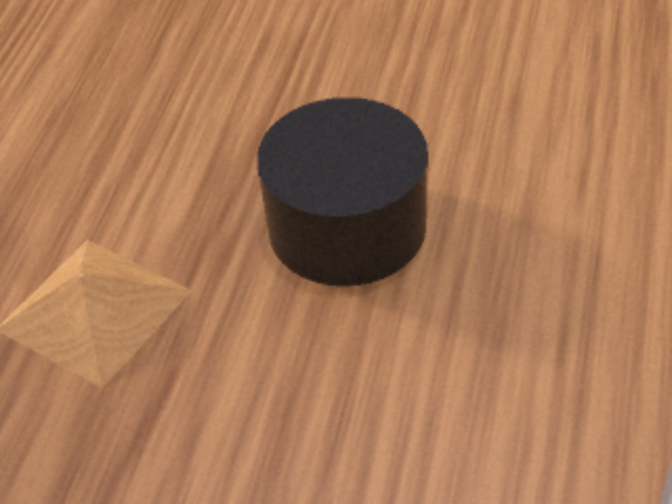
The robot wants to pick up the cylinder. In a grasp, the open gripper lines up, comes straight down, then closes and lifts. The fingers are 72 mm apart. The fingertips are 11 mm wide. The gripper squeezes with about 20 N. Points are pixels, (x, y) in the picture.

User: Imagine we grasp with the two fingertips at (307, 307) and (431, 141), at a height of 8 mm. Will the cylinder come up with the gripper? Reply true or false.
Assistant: true
